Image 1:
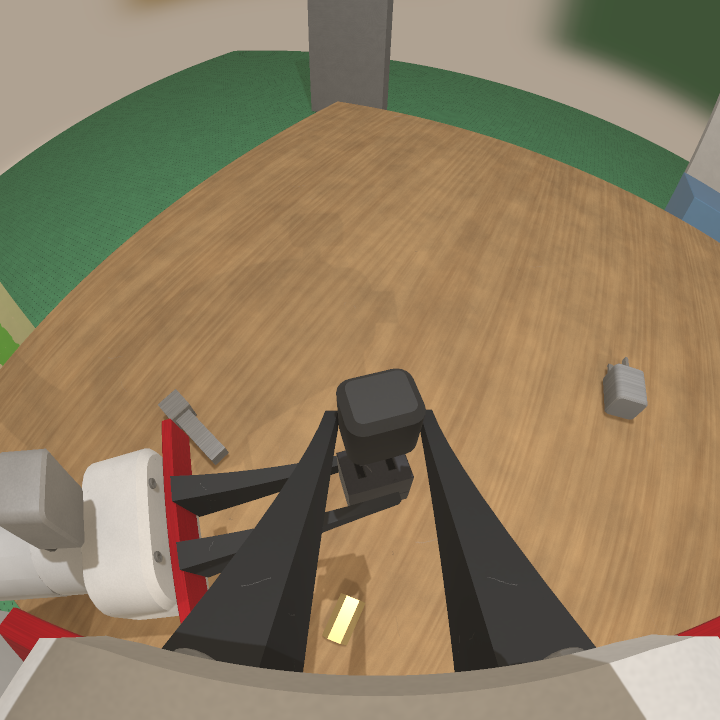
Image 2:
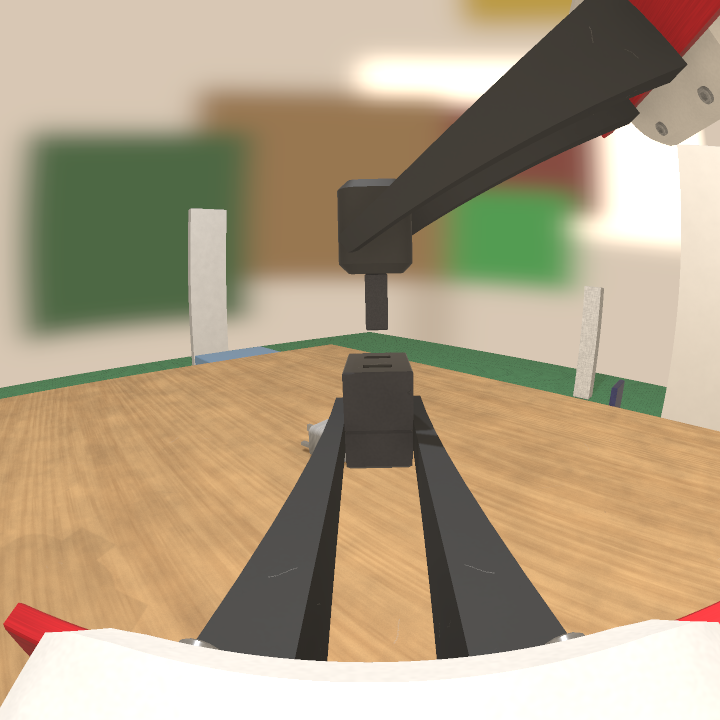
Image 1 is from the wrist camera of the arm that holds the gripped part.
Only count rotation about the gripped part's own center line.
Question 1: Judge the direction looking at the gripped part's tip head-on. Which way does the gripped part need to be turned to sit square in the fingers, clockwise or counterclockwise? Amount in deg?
17 deg counterclockwise

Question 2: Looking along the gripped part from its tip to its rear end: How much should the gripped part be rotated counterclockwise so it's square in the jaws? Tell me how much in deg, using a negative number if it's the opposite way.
17
